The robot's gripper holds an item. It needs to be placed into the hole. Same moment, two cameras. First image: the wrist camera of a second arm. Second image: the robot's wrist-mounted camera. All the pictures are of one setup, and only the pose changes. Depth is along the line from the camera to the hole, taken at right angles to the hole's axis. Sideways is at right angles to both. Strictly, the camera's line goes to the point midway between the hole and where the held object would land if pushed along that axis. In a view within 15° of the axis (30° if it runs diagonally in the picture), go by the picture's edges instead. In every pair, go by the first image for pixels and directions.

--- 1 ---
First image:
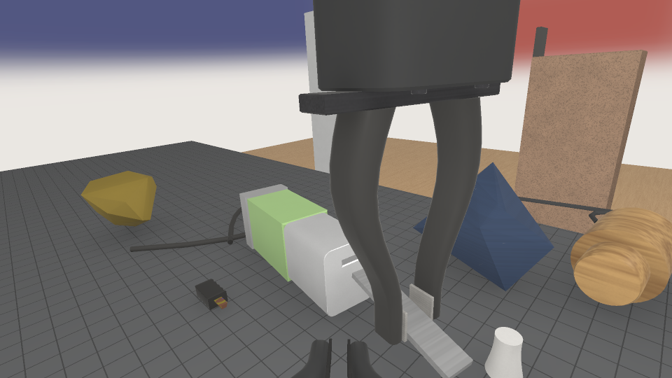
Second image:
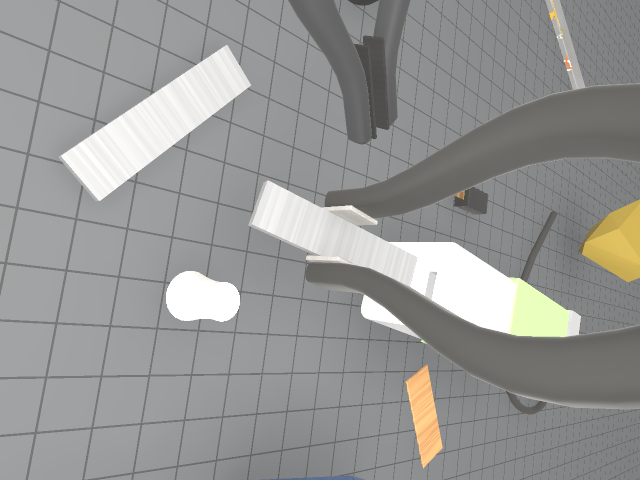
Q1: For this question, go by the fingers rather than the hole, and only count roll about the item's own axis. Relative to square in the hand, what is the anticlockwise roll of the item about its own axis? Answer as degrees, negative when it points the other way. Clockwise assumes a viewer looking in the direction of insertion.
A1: 0
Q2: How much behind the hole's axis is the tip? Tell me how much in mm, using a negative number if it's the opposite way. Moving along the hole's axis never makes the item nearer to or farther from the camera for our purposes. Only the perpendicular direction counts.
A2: -0.7
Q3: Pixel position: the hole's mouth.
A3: [353, 258]
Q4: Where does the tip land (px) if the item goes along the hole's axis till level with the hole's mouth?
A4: [350, 262]
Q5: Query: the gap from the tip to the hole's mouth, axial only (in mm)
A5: 11.7

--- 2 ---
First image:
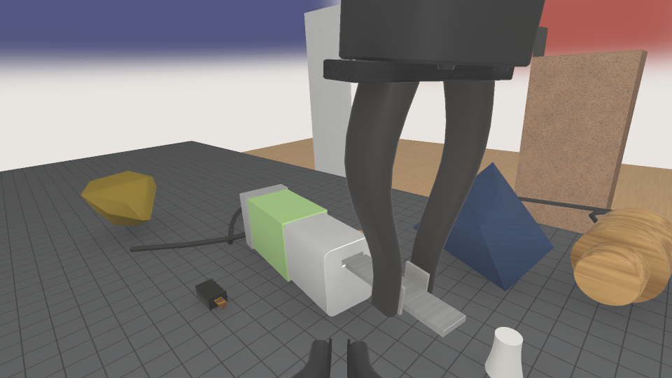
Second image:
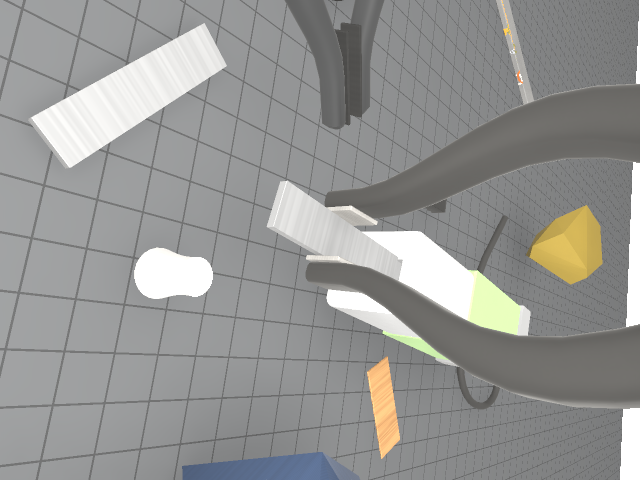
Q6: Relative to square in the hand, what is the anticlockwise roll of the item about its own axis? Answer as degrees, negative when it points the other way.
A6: 2
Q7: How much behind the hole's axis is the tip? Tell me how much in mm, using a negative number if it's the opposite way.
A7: -0.1
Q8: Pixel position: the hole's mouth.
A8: [353, 258]
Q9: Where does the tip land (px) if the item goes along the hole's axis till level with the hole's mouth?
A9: [353, 259]
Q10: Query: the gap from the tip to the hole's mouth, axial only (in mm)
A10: 2.4

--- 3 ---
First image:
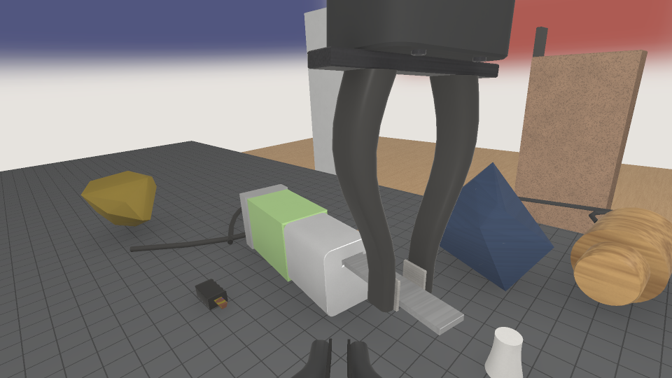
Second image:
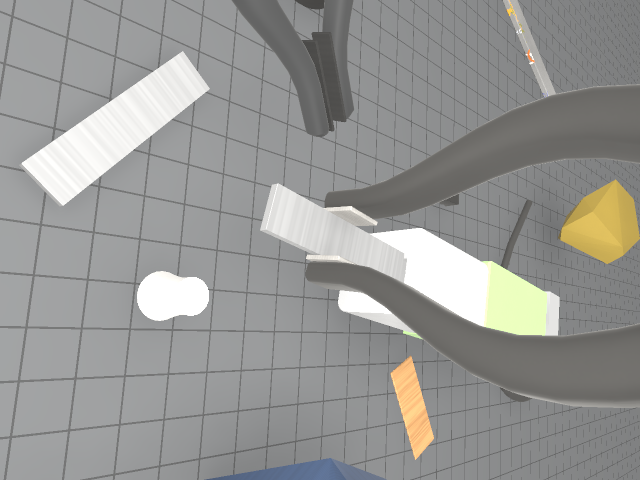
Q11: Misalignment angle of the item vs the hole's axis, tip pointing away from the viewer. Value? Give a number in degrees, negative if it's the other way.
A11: 2
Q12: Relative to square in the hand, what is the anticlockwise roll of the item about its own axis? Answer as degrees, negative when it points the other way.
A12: 3
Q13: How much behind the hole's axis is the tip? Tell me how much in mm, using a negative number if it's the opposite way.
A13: -1.7
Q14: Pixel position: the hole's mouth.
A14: [353, 258]
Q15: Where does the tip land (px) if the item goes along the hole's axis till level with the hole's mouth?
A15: [352, 257]
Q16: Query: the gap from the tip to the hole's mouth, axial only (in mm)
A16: 3.1

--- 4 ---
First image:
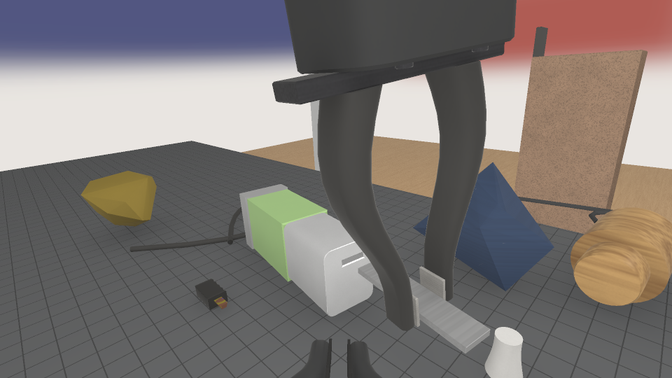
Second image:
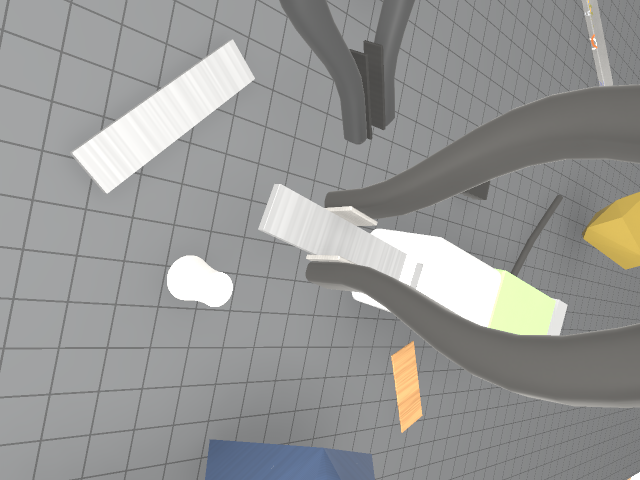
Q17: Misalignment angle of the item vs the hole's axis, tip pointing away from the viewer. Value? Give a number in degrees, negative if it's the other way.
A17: 1
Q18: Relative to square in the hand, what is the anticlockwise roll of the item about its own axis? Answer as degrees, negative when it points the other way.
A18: -6
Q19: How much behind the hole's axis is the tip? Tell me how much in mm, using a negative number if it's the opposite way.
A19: -2.0
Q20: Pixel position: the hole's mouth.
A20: [353, 258]
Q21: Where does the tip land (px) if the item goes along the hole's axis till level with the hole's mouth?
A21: [353, 255]
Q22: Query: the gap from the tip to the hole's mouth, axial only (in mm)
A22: 14.6

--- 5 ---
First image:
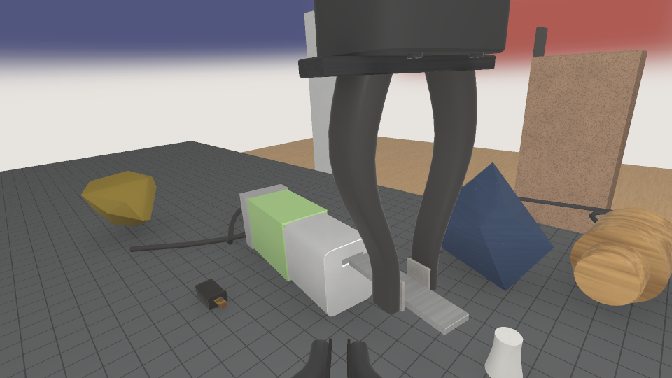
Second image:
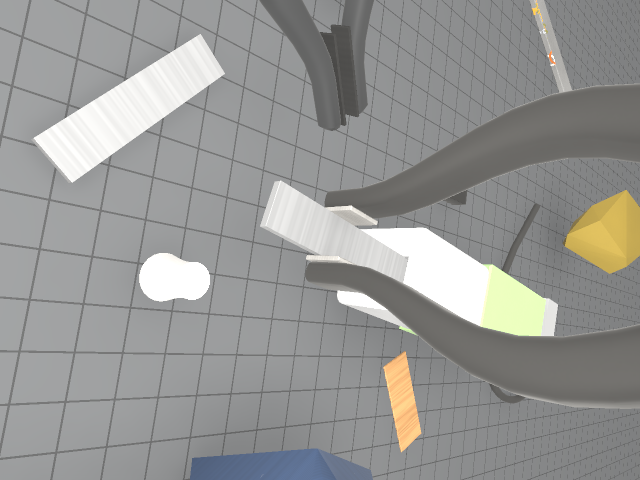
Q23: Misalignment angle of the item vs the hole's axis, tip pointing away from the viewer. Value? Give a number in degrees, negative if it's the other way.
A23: 2
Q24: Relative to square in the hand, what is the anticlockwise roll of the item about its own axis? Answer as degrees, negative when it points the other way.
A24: 0
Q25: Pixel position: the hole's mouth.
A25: [353, 258]
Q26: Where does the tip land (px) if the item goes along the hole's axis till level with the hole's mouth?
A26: [355, 255]
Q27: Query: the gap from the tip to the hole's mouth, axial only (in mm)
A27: 4.0
